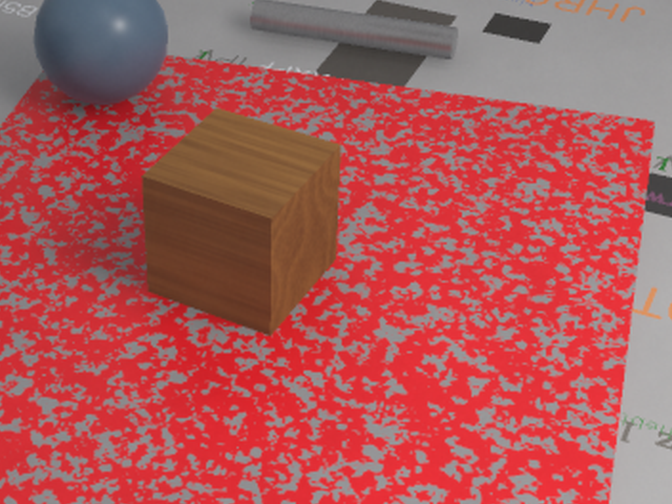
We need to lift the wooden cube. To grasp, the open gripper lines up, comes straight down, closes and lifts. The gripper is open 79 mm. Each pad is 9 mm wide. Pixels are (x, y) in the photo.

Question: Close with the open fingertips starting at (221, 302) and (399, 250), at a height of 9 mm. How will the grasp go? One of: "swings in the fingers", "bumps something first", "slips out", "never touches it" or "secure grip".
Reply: bumps something first
